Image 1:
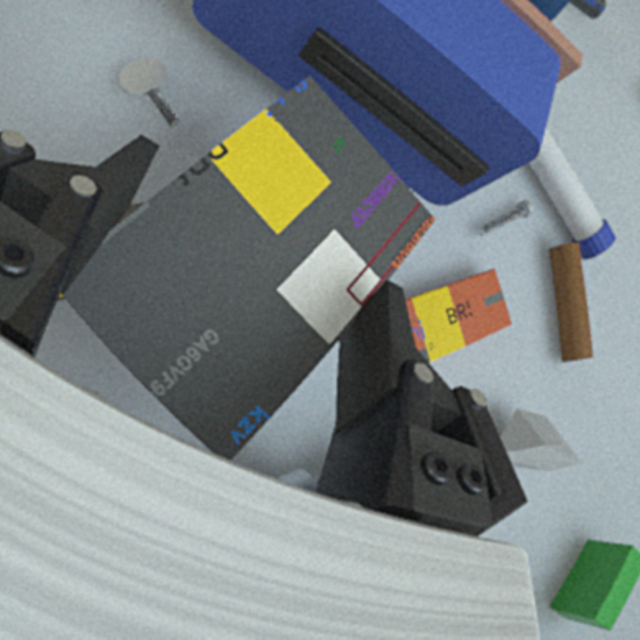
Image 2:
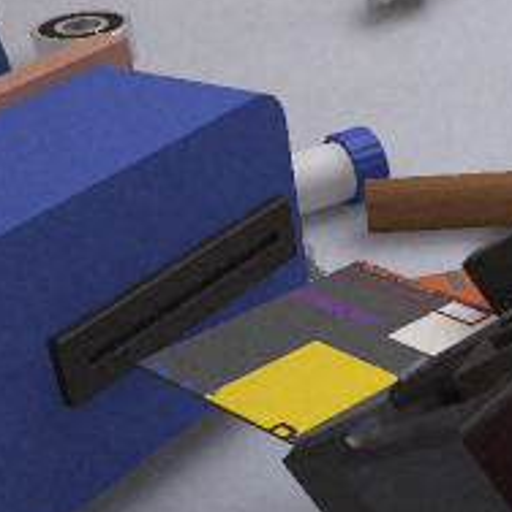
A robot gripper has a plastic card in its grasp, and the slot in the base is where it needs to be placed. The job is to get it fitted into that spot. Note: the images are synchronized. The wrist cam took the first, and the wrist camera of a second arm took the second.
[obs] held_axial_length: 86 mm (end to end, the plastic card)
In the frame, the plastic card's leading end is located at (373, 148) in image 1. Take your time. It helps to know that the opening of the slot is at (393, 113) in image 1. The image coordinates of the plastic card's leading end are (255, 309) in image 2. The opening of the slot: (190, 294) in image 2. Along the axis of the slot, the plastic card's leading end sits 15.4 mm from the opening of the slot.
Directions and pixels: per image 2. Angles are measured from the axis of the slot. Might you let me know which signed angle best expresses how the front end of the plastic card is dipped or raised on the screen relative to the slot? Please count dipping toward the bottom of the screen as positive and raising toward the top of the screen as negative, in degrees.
-7°

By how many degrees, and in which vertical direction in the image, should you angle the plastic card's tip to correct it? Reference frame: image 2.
7° down

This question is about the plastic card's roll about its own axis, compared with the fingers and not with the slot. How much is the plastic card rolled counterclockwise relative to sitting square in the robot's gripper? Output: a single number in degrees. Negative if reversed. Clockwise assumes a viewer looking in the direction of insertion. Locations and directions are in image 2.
-2

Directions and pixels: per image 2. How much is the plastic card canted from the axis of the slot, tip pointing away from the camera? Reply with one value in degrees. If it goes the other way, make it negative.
+9

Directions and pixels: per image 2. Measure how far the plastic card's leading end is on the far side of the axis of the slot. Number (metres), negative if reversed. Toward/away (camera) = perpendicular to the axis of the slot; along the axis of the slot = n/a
-0.0002

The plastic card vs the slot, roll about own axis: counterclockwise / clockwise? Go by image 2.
Clockwise

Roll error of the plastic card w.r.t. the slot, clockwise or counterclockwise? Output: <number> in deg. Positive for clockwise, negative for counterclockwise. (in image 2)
+2
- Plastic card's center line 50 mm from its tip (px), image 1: (251, 269)
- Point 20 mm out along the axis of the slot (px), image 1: (366, 160)
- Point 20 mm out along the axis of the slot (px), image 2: (275, 316)
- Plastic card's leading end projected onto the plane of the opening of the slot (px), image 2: (190, 292)
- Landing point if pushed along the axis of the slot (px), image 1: (394, 113)
